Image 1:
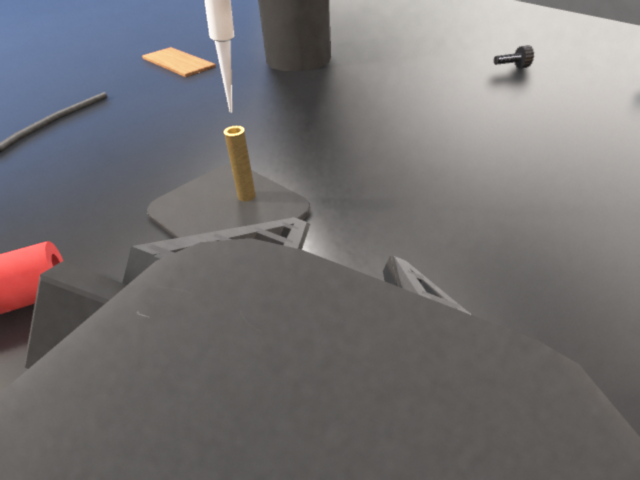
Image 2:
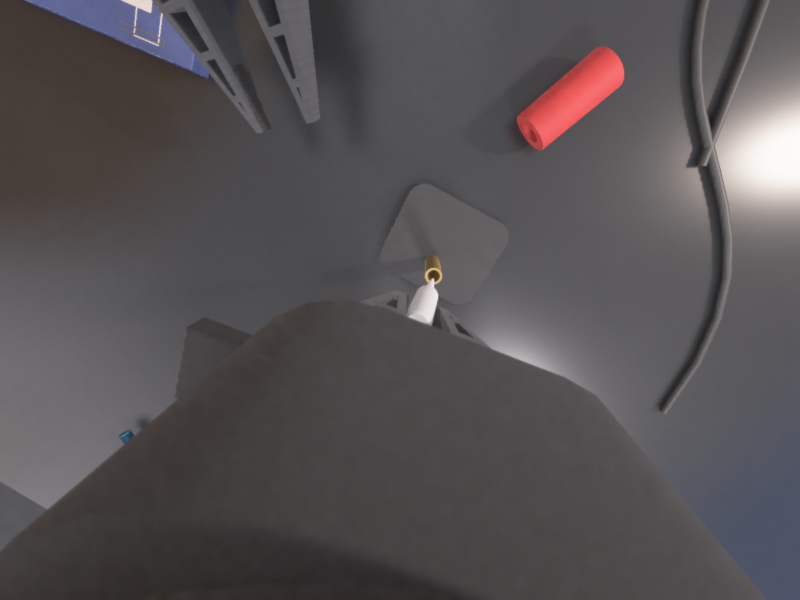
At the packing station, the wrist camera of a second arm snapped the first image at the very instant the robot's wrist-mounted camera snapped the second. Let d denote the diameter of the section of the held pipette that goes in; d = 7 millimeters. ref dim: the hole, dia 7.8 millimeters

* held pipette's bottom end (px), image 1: (231, 111)
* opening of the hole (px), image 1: (234, 130)
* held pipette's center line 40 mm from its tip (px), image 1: (221, 28)
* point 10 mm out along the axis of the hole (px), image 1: (230, 112)
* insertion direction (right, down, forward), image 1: [0.05, 0.76, 0.65]
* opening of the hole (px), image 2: (433, 276)
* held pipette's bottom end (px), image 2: (432, 279)
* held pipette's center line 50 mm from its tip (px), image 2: (424, 303)
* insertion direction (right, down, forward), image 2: [0.07, -0.32, 0.95]
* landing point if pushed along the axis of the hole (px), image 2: (432, 274)
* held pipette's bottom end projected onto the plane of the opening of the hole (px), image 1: (235, 131)

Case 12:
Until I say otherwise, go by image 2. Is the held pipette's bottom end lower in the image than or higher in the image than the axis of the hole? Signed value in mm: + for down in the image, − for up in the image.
-0.8

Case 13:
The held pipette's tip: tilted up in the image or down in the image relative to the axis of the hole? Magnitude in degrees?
down, 2 deg

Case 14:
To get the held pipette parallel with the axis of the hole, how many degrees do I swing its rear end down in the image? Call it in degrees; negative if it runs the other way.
+2

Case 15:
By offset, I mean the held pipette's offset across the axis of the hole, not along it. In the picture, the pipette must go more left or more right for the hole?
More right

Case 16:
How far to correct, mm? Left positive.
-0.9 mm

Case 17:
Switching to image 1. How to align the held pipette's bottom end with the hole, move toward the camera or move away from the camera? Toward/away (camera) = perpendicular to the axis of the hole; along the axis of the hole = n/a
away
